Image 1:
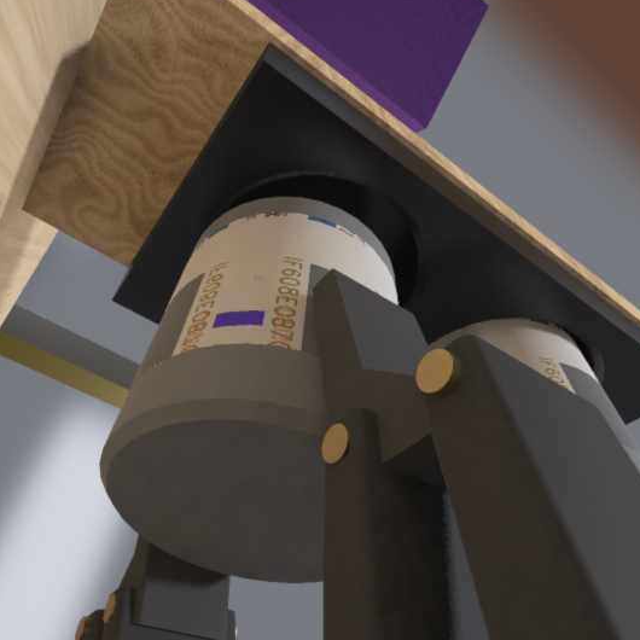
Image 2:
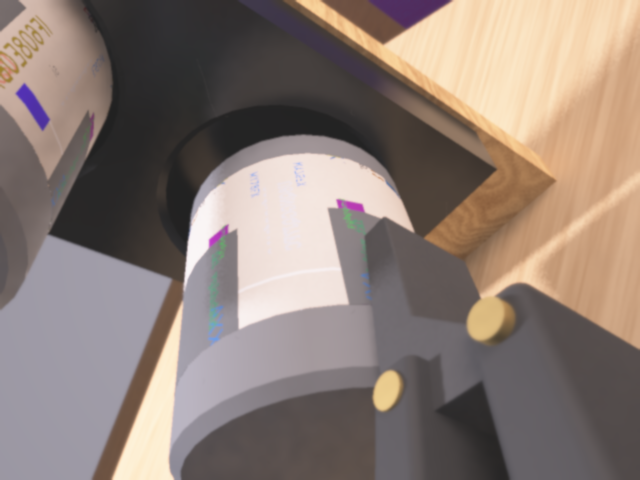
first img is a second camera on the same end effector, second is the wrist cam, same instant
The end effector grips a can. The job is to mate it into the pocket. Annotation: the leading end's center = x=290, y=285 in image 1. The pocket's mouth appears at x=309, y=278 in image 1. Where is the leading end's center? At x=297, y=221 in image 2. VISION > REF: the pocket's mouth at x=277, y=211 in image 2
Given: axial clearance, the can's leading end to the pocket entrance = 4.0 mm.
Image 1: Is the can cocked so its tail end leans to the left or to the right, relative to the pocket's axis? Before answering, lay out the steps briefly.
Leading end at x=290, y=285
50 mm back along its center line: x=265, y=441
If it were straight, that would be at x=281, y=442
The difference has a component of 16.1 px to the left
At about 5.23 px/mm, that's 16.1 / 5.23 = 3.1 mm
Its tail end leans asin(3.1 / 50) = 4° that way, so its leading end points to the right
Answer: left
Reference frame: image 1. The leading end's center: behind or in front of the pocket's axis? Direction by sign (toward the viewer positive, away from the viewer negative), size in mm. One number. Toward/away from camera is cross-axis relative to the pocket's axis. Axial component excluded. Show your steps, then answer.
Image 1: leading end at x=290, y=285, pocket at x=309, y=278
Image 2: leading end at x=297, y=221, pocket at x=277, y=211
Let g be the gap along the axis, d the offset away from image 1's camera, and s the offset to the right in image 1
s ≈ -5.2 mm
In image 1 it looks 1.9 mm out along the axis: 0.59 g + 0.81 d + 0.03 s = 1.9
In image 2 it looks 2.6 mm out along the axis: 0.64 g - 0.77 d + 0.05 s = 2.6
Solving: g = 4.0 mm, d = -0.4 mm
Answer: 0.4
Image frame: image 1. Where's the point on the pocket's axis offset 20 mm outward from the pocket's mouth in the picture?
x=309, y=326
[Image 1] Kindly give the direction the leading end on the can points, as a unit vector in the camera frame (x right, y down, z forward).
[0.13, -0.61, 0.78]
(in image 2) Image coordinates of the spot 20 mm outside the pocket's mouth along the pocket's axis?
x=278, y=264
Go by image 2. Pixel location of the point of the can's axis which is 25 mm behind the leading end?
x=307, y=292
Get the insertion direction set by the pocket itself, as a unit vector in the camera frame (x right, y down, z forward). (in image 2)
[-0.07, -0.68, 0.73]
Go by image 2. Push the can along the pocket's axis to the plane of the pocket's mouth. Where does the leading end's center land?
x=296, y=212
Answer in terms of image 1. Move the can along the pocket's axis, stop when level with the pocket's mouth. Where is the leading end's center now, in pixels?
x=290, y=276
